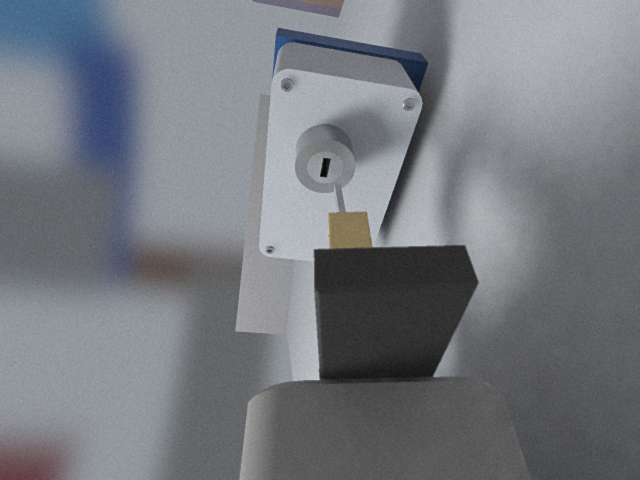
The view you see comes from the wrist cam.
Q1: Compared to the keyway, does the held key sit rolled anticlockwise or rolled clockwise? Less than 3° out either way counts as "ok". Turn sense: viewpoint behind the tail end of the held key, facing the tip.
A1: Anticlockwise
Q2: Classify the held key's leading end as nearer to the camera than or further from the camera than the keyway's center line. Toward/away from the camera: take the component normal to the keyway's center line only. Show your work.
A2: Tip at (336, 188), keyway at (325, 167)
Gap along the axis ≈ 4.4 mm
Pushed straight in, it lands at (336, 182)
Its miss has a component of 15.4 px further from the camera
Scale that way ≈ 2.23 px/mm
Offset = 15.4 / 2.23 = 6.9 mm
Final answer: Further
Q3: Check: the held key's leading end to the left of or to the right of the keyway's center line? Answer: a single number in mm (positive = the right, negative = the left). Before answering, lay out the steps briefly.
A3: Tip at (336, 188), keyway at (325, 167)
Gap along the axis ≈ 4.4 mm
Pushed straight in, it lands at (336, 182)
Its miss has a component of 9.6 px to the right
Scale that way ≈ 2.57 px/mm
Offset = 9.6 / 2.57 = 3.7 mm
Final answer: 3.7
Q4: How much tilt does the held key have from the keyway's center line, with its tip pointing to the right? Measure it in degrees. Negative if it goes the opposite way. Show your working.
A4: Tip at (336, 188)
10 mm back along its center line: (339, 204)
If it were straight, that would be at (338, 203)
The difference has a component of 1.0 px to the right
At about 2.74 px/mm, that's 1.0 / 2.74 = 0.4 mm
Its tail end leans asin(0.4 / 10) = 2° that way, so its tip points to the left
Final answer: -2
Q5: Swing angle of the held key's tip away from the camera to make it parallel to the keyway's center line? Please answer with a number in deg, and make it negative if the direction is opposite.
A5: 2
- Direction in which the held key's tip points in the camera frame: [-0.07, -0.68, 0.73]
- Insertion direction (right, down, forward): [-0.03, -0.66, 0.75]
